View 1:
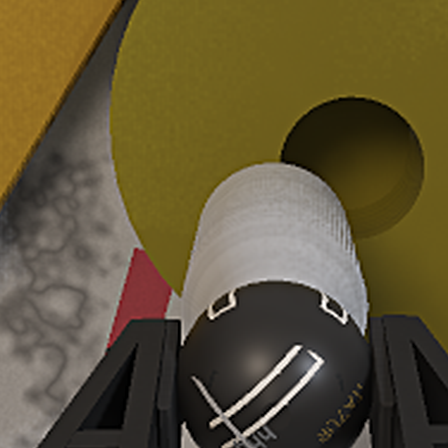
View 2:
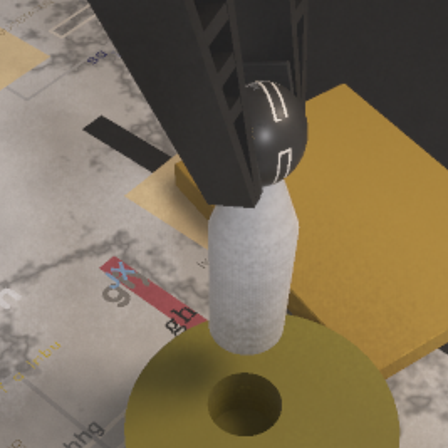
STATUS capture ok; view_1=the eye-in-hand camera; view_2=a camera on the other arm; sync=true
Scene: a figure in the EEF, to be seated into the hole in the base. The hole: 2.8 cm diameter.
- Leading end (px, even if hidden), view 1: (273,236)
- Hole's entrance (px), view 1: (351,169)
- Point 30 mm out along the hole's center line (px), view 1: (362,203)
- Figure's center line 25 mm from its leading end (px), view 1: (273,273)
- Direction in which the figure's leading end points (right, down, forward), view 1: [-0.01, -0.16, 0.99]
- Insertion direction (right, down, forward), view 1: [-0.01, -0.18, 0.98]
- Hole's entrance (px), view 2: (244,403)
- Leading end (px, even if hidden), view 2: (246,324)
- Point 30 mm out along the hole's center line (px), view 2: (247,356)
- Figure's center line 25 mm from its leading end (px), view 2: (249,275)
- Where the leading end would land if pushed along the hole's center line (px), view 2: (244,366)
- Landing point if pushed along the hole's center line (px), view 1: (273,204)
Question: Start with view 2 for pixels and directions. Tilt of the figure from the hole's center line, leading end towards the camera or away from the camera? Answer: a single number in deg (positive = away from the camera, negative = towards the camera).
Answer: 0.3
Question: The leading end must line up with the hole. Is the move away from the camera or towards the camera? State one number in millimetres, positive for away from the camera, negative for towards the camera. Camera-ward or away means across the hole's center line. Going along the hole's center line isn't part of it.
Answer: -17
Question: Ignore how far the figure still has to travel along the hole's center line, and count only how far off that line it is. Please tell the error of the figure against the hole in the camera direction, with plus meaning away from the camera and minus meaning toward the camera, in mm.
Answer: +17 mm
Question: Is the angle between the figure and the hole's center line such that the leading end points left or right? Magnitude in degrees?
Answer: 0.8° left
